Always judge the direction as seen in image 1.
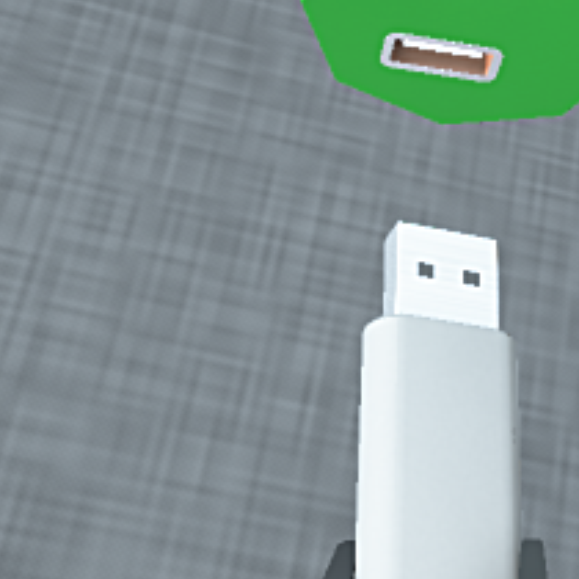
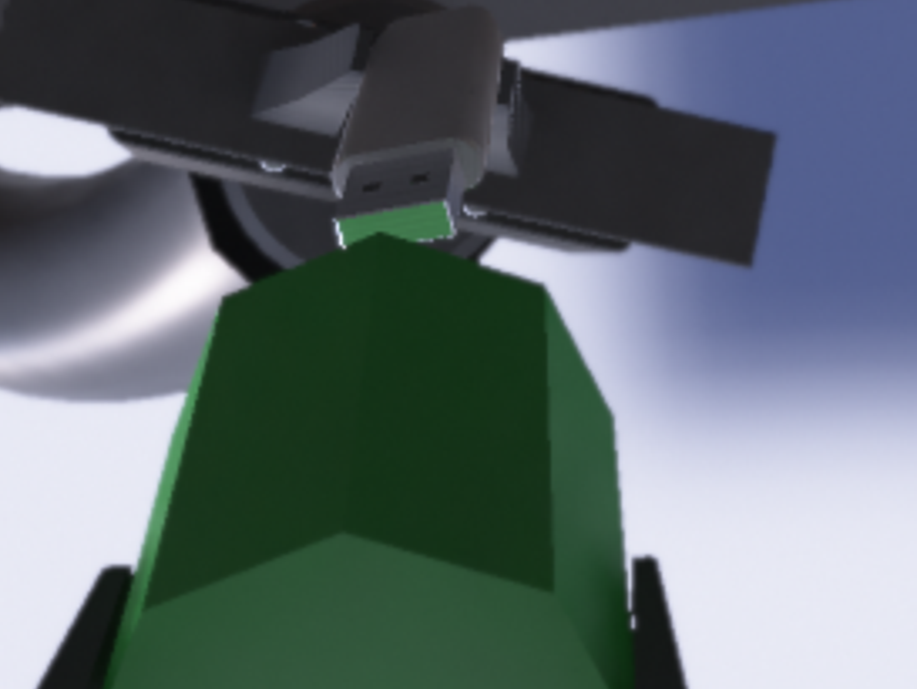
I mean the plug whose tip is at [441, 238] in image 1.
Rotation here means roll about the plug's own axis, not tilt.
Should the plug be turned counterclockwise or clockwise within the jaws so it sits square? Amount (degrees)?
counterclockwise, 27°

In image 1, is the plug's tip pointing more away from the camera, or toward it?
away
